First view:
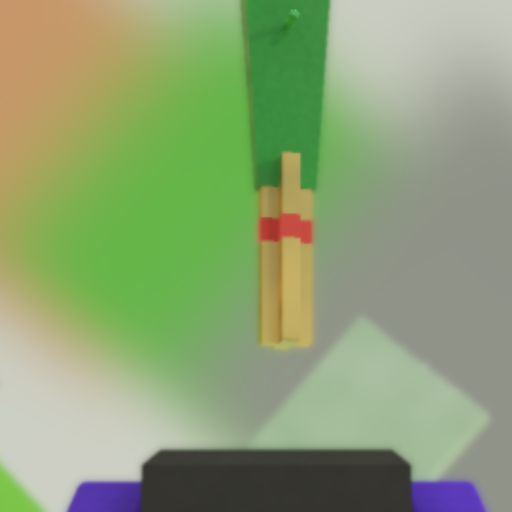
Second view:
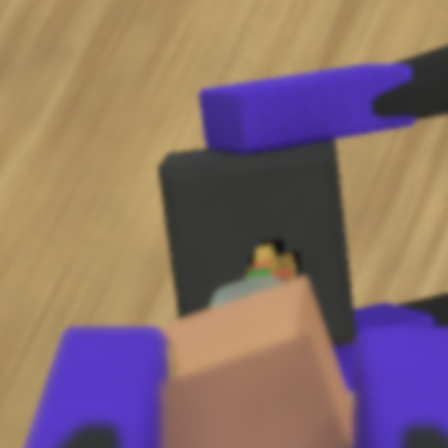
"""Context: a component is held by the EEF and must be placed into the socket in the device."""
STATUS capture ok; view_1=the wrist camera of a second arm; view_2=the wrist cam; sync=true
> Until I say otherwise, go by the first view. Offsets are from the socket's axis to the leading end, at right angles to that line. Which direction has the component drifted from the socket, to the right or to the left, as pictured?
It has drifted to the right.
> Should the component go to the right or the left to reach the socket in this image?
The left
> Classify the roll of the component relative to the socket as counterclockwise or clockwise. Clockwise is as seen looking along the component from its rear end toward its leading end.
Counterclockwise
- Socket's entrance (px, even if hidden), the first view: (266, 456)
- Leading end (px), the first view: (285, 345)
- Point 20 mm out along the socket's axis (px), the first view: (266, 263)
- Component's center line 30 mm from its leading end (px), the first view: (285, 58)
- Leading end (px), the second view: (271, 267)
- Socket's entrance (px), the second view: (275, 265)
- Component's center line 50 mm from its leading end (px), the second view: (264, 372)
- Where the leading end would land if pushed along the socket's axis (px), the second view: (272, 250)
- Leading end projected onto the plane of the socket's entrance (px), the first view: (285, 456)
